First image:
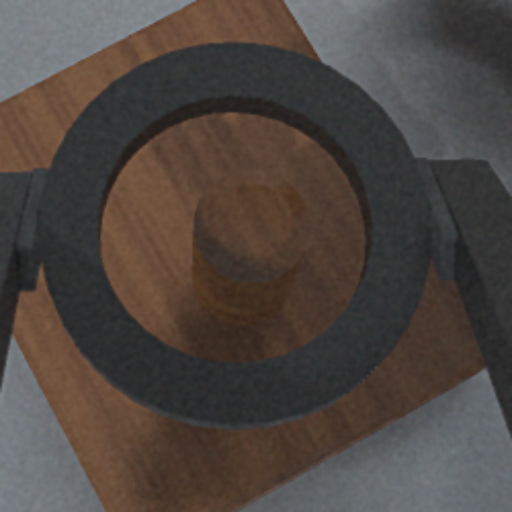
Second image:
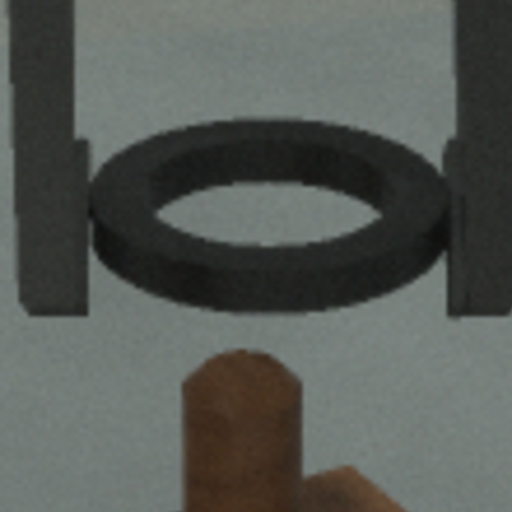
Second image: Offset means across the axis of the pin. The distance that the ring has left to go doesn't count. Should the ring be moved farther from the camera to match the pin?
No

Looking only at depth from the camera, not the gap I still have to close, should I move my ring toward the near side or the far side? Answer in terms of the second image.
Toward the near side.

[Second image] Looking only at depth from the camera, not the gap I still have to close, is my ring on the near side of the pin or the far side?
It's on the far side.

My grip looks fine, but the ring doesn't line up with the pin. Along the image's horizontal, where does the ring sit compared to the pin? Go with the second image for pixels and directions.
To the right of it.
